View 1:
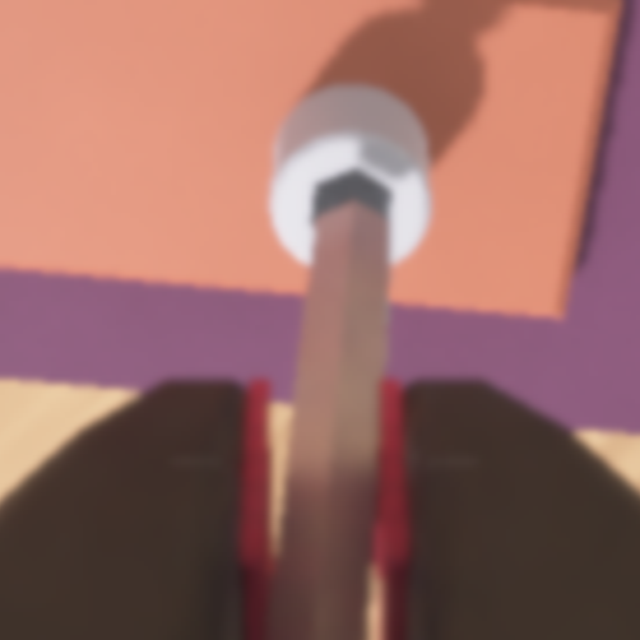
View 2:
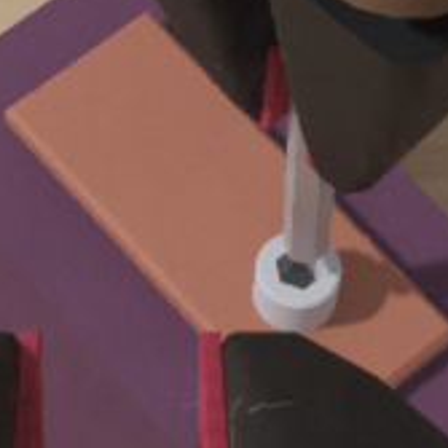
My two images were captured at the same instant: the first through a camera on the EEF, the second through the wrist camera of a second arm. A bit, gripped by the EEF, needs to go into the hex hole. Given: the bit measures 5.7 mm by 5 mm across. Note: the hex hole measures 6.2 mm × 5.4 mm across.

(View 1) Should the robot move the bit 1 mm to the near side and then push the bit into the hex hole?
Not yet. That move goes the wrong way. Tilt the bit's rear end 3° right, pivoting on its tip. Turn it 6° clockwise, as seen from its rear end. Shift the bit 1 mm to the far side. Then slide it straight in.
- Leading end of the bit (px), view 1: (353, 238)
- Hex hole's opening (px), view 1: (351, 207)
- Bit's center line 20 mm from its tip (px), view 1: (339, 404)
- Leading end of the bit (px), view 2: (305, 246)
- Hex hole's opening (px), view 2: (299, 268)
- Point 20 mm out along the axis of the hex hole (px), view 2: (311, 192)
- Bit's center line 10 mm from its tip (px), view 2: (308, 206)
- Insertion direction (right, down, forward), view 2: [0.01, 0.41, 0.91]
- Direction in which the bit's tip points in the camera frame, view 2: [0.05, 0.44, 0.90]
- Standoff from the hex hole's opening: 5 mm
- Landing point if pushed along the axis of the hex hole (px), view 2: (302, 265)
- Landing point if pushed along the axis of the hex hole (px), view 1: (352, 200)
